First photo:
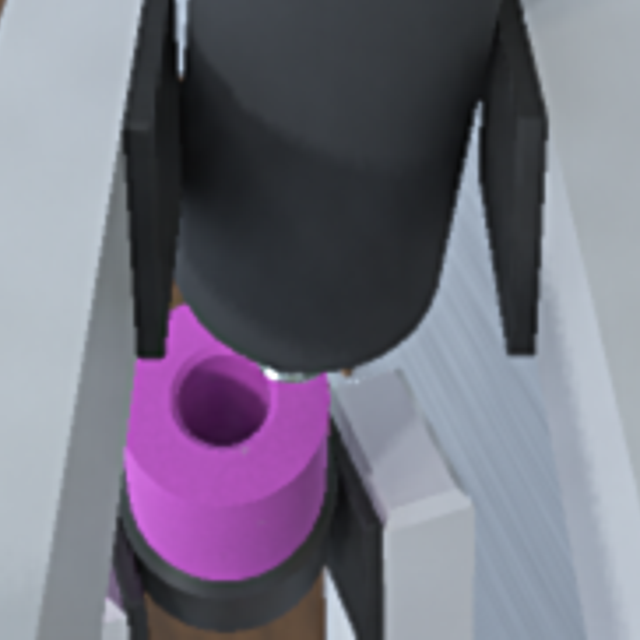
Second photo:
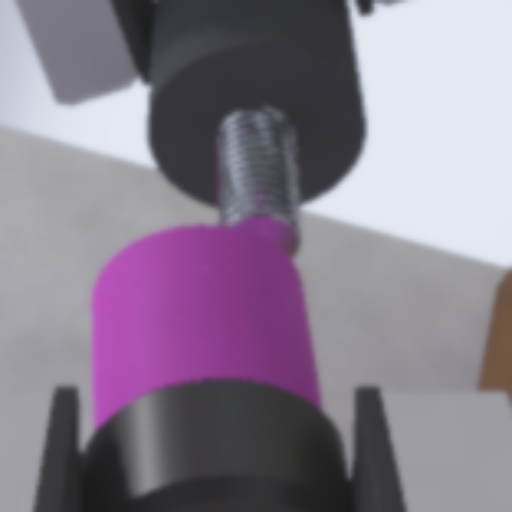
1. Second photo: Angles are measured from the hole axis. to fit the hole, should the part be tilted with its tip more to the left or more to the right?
right
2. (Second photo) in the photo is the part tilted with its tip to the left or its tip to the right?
left
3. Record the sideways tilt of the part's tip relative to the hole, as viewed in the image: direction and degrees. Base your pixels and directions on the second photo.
Left, 4°
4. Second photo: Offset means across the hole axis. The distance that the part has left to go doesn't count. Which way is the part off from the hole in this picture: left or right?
right
